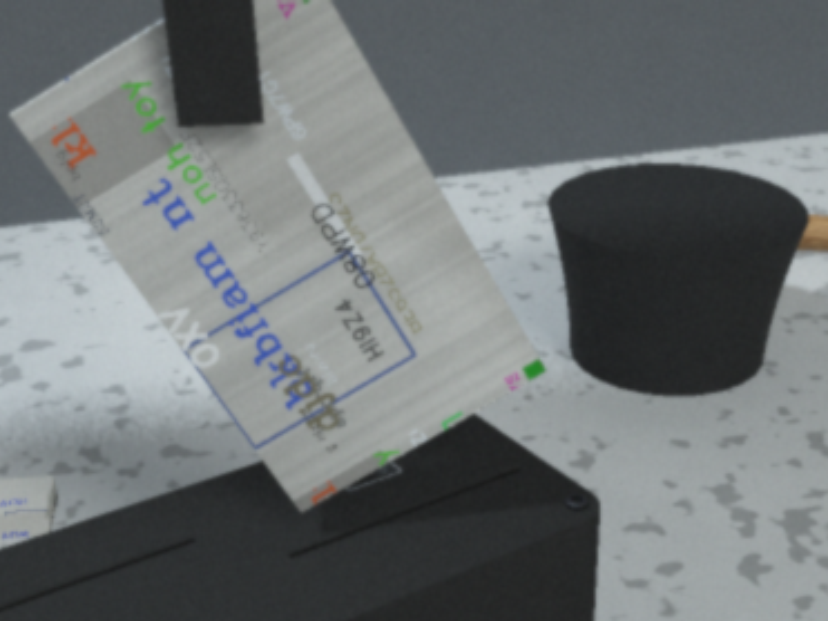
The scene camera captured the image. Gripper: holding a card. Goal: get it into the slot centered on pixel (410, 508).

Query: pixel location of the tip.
(423, 441)
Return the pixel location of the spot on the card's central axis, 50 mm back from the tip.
(275, 217)
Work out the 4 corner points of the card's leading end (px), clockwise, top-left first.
(307, 507), (539, 373), (540, 375), (308, 509)
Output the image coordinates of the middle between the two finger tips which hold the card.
(220, 113)
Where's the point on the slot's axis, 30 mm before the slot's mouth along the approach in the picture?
(406, 374)
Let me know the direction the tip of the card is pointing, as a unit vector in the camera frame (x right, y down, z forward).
[0.47, 0.74, 0.48]
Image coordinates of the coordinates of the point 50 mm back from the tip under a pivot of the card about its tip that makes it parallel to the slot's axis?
(415, 186)
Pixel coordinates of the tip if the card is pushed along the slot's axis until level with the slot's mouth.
(425, 522)
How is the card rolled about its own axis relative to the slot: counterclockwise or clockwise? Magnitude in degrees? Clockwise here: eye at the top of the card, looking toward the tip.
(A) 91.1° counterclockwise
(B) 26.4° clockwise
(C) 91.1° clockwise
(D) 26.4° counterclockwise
B
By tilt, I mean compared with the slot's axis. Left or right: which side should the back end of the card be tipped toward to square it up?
Right
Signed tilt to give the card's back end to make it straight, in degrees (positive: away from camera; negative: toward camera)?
-3.7°
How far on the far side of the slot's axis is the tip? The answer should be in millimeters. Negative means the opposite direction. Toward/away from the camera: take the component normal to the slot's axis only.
-5.3
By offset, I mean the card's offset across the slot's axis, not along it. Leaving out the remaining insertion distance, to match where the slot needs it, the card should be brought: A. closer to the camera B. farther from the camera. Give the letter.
B
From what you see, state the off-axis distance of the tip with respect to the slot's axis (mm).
6.0 mm
